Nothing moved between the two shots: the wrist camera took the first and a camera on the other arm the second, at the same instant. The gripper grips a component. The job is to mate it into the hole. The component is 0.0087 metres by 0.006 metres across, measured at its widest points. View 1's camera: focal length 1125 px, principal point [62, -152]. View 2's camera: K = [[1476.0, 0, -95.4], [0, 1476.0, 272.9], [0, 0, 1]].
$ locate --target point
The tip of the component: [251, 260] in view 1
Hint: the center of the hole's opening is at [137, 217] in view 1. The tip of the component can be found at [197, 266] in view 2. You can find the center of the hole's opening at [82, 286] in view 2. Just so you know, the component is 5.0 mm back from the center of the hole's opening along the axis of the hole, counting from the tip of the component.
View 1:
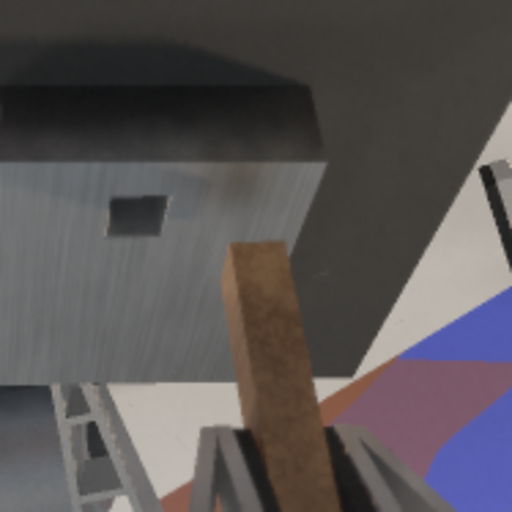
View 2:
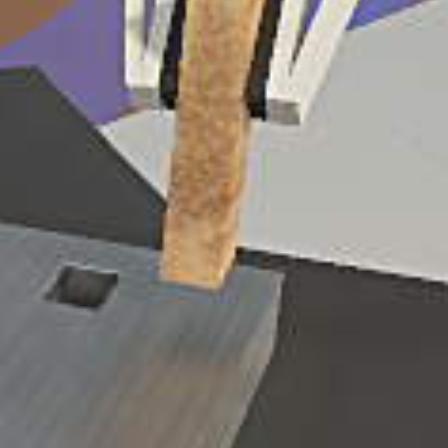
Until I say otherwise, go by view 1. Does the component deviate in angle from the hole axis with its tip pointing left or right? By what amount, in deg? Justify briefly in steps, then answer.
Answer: Tip at [251, 260]
20 mm back along its center line: [287, 457]
If it were straight, that would be at [283, 458]
The difference has a component of 4.0 px right
At about 10.35 px/mm, that's 4.0 / 10.35 = 0.4 mm
Its rear end leans asin(0.4 / 20) = 1° that way, so its tip points left
So: left, 1 deg
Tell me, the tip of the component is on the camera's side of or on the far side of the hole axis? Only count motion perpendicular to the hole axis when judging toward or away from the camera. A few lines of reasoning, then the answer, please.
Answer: View 1: tip at [251, 260], hole at [137, 217]
View 2: tip at [197, 266], hole at [82, 286]
Let g be the gap along the axis, d the offset away from view 1's camera, and s the offset to the right in view 1
s ≈ 12.1 mm
In view 1 it looks 5.4 mm out along the axis: 0.88 g + 0.47 d - 0.02 s = 5.4
In view 2 it looks 2.6 mm out along the axis: 0.89 g - 0.46 d - 0.05 s = 2.6
Solving: g = 5.0 mm, d = 2.7 mm
So: far side
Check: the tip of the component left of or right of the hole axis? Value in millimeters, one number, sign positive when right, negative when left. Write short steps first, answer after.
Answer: Tip at [251, 260], hole at [137, 217]
Gap along the axis ≈ 5.0 mm
Pushed straight in, it lands at [245, 218]
Its miss has a component of 107.1 px right
Scale that way ≈ 8.88 px/mm
Offset = 107.1 / 8.88 = 12.1 mm
So: 12.1
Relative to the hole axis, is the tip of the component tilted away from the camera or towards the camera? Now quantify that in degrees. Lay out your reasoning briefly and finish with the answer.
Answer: If it were straight, the component would be seen about 65° from end-on
It's seen about 64° from end-on
Its rear end leans 65 - 64 = 1° towards the camera, so its tip points away from the camera
So: away, 1 deg
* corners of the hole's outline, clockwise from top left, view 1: [112, 197], [169, 196], [160, 236], [106, 236]
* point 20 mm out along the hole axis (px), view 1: [153, 404]
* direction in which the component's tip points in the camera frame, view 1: [-0.05, -0.69, 0.72]
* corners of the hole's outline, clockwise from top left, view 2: [67, 263], [122, 273], [97, 309], [40, 298]
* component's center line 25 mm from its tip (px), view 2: [224, 32]
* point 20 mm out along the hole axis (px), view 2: [90, 112]
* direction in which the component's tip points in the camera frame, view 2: [-0.01, 0.89, 0.46]
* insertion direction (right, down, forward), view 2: [0.01, 0.89, 0.46]
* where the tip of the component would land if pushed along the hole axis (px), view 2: [194, 308]
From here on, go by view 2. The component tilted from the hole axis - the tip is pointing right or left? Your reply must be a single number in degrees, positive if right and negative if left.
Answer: -1
